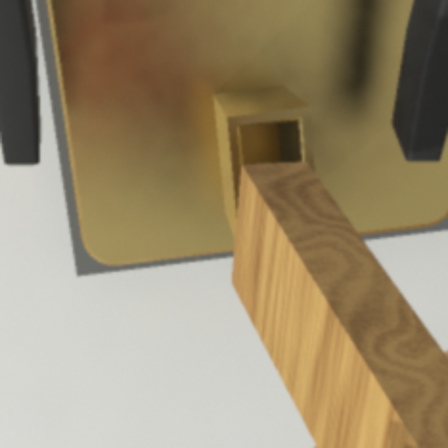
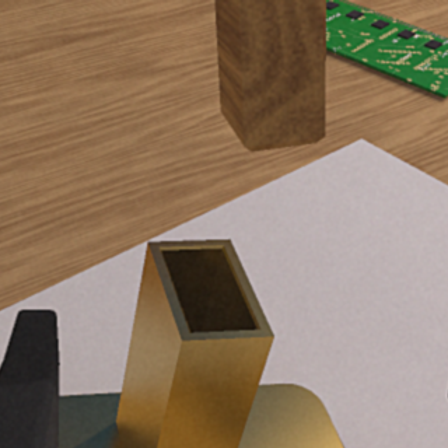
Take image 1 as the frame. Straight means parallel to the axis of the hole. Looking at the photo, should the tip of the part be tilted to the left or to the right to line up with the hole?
To the right.
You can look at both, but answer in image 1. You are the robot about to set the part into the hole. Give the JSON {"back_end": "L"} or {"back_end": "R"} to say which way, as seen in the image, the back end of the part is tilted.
{"back_end": "R"}
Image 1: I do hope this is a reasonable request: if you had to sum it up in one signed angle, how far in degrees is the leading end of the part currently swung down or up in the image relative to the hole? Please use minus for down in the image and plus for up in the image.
+16°
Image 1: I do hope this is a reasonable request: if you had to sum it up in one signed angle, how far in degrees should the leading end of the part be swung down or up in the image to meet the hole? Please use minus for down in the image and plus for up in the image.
-16°
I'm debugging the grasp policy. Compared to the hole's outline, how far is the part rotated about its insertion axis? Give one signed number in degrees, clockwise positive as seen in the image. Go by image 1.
8°
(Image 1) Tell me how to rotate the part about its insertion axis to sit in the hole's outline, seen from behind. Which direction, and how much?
Counterclockwise, 8 degrees
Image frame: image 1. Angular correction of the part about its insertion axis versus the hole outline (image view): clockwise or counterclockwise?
counterclockwise
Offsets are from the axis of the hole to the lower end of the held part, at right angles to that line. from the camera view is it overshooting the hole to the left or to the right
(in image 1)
to the left
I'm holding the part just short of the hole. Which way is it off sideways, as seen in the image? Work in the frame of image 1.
Left.
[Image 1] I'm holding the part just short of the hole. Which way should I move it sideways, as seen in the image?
Right.
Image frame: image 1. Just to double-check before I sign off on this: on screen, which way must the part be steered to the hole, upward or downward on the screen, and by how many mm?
Upward, 2.2 mm
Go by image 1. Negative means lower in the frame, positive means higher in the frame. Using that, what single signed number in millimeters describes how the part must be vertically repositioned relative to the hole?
+2.2 mm
